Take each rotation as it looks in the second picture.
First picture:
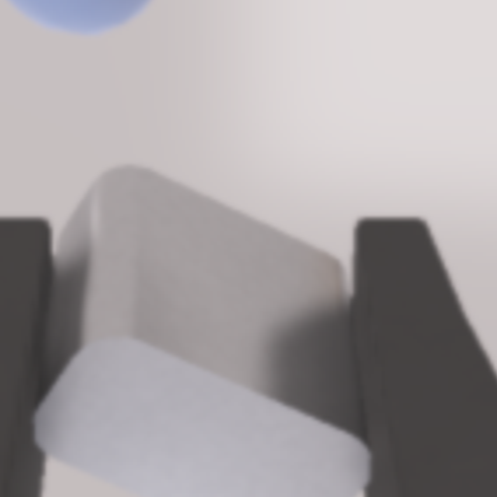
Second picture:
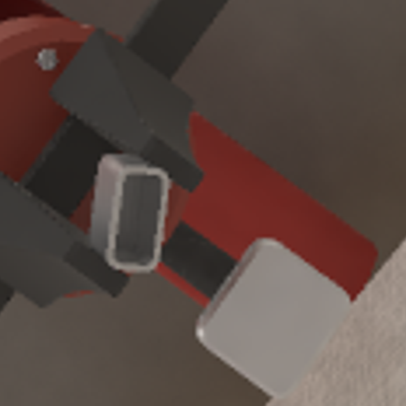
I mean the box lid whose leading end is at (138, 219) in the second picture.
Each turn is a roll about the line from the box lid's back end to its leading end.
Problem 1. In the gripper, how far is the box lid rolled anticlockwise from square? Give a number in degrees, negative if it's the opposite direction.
30

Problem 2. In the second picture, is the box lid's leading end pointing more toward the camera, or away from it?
toward

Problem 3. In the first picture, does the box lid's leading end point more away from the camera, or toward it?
away
